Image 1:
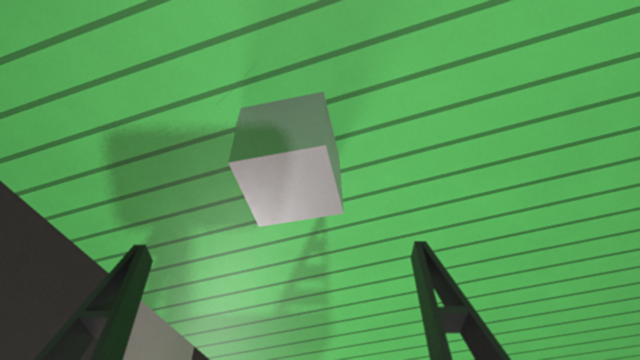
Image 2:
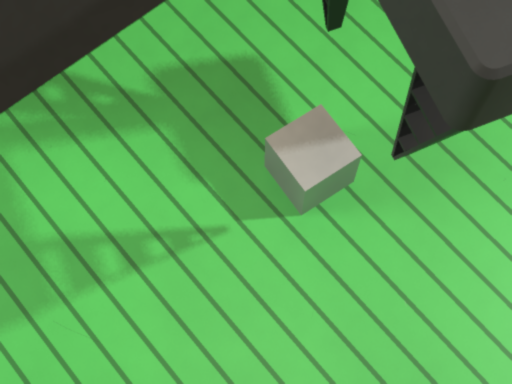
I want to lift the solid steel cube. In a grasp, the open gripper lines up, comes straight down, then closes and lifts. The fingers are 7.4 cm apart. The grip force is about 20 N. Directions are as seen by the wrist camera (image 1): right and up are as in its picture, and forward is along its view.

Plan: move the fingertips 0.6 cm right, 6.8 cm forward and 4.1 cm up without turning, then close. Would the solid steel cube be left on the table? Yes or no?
No
